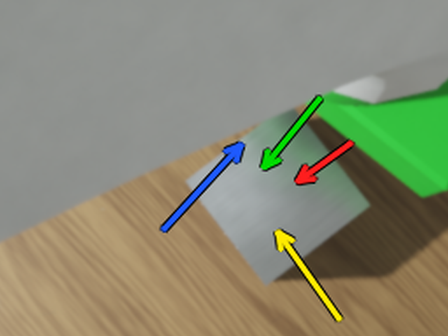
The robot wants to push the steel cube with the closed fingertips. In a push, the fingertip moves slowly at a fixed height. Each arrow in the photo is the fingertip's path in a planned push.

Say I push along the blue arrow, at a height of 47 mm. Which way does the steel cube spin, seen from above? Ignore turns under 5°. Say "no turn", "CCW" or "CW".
CW
